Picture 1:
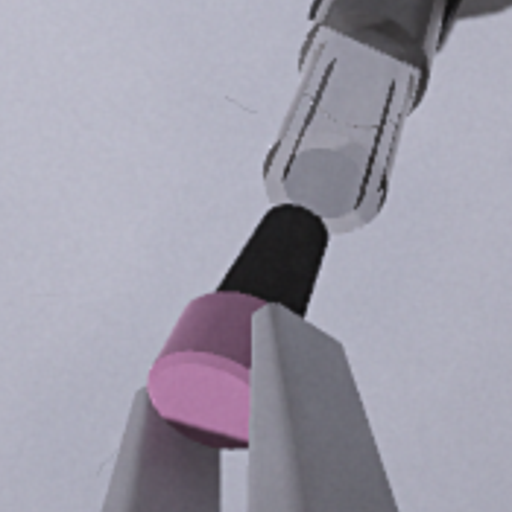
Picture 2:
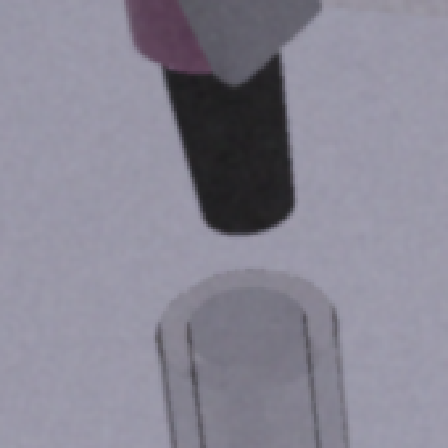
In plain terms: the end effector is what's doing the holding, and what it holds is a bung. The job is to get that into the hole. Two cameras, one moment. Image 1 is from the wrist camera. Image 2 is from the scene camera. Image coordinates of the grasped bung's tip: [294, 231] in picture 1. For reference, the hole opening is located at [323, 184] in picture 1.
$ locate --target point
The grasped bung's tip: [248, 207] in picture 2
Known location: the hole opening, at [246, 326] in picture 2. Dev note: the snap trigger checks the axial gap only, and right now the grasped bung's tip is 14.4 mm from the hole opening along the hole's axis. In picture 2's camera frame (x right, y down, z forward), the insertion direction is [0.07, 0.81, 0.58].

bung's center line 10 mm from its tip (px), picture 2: [232, 123]
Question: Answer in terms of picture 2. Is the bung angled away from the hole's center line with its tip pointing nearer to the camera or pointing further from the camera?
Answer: nearer
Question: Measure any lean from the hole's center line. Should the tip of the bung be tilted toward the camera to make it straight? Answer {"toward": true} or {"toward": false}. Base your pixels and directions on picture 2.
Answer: {"toward": false}
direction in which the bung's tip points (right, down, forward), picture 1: [0.34, -0.44, 0.83]
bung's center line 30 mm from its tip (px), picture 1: [219, 390]
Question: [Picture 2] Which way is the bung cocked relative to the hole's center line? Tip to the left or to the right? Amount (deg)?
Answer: right, 3 degrees
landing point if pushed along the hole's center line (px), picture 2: [261, 318]
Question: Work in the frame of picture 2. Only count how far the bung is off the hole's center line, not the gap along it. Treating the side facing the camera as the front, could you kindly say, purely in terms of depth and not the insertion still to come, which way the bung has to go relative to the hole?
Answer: Toward the front
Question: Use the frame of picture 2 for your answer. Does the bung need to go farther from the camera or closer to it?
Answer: Closer to the camera, by 1 mm.
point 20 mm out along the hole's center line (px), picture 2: [228, 171]
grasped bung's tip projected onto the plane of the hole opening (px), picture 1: [315, 175]
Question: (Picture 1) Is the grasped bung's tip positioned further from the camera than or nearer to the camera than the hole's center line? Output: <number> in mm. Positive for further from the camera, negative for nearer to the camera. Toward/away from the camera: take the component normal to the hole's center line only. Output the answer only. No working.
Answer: -1
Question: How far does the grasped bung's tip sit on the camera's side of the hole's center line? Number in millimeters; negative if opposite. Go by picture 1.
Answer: +1
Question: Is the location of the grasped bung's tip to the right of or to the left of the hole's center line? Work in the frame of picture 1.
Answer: left
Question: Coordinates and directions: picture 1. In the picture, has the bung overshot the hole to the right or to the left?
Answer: It has overshot to the left.
